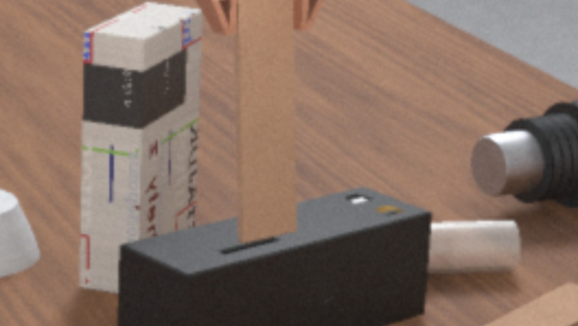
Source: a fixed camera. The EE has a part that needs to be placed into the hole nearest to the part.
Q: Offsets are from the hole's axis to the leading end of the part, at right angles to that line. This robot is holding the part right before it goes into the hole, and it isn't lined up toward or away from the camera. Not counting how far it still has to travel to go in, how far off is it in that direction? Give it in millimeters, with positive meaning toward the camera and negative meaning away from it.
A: +19 mm
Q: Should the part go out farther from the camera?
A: Yes
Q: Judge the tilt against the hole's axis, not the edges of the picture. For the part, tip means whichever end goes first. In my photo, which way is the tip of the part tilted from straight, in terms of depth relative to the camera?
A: Toward the camera
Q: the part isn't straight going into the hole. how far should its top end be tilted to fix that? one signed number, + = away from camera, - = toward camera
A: -7°
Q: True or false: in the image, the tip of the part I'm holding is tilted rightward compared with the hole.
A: True
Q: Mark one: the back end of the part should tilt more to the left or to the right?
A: right
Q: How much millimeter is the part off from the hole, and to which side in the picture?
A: 6 mm to the right
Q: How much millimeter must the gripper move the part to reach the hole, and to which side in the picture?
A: 6 mm to the left
